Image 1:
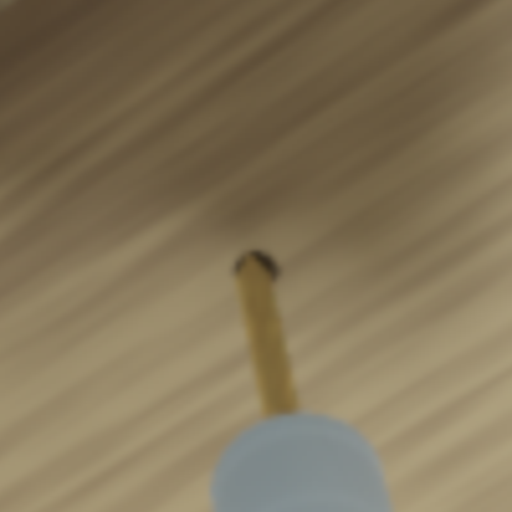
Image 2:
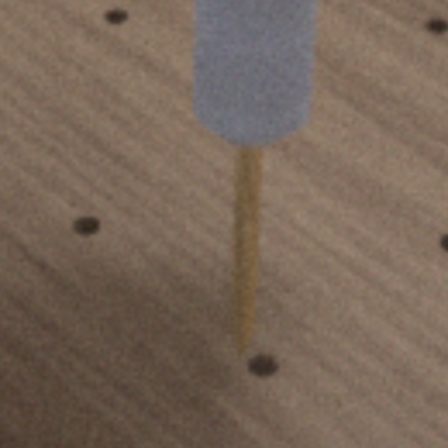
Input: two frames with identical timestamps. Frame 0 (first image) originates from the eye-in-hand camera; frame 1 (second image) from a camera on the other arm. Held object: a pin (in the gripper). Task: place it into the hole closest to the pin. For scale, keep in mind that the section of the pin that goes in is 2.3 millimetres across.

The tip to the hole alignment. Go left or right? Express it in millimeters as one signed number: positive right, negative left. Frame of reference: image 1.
0.5
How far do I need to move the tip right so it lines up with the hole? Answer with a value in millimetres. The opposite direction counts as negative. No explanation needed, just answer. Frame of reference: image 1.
0.5
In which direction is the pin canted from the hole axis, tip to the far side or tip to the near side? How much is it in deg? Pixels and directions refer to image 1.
1° to the near side
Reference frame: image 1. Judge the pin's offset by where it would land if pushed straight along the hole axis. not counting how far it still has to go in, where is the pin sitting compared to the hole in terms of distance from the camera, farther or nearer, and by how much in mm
nearer, 2.1 mm
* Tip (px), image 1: [248, 255]
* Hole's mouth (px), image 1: [255, 271]
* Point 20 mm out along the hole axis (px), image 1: [249, 432]
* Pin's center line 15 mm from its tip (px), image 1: [274, 378]
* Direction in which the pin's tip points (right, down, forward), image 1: [-0.12, -0.53, 0.84]
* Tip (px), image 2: [240, 356]
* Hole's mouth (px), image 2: [262, 366]
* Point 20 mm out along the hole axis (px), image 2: [270, 205]
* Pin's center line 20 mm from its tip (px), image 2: [248, 175]
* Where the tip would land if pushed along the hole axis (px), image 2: [240, 370]
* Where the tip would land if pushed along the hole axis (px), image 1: [248, 241]
